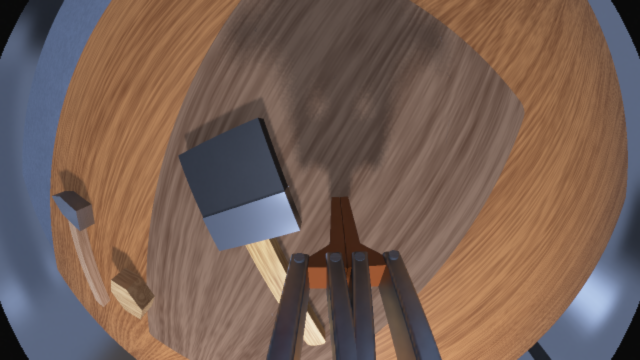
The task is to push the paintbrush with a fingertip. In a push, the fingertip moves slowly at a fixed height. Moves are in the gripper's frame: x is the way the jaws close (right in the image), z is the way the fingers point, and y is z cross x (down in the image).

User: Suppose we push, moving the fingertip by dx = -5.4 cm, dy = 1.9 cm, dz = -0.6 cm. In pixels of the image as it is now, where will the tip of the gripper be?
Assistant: (258, 235)

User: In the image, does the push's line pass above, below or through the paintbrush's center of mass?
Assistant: Through it

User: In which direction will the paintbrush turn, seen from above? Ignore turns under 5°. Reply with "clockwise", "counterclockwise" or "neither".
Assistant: neither
